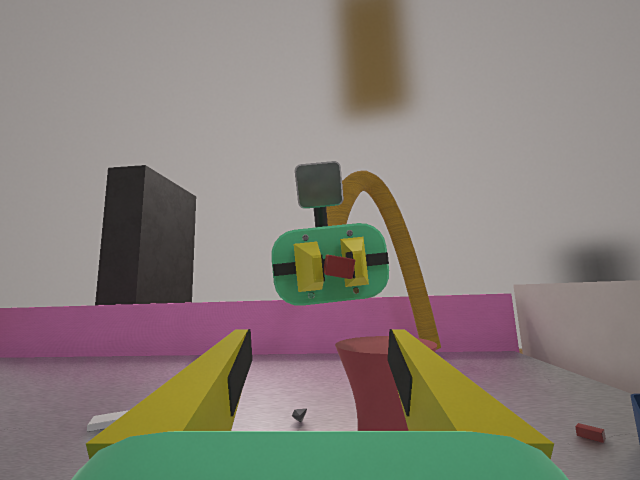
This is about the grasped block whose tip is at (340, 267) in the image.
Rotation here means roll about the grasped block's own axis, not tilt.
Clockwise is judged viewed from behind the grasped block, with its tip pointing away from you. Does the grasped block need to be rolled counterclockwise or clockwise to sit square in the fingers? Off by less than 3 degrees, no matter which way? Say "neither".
Clockwise
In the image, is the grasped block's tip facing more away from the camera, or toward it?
Toward
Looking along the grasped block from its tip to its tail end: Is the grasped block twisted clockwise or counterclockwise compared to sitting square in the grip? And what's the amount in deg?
Clockwise, 16 degrees
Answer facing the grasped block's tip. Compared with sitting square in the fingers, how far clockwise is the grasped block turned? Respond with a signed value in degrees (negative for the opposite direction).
+16
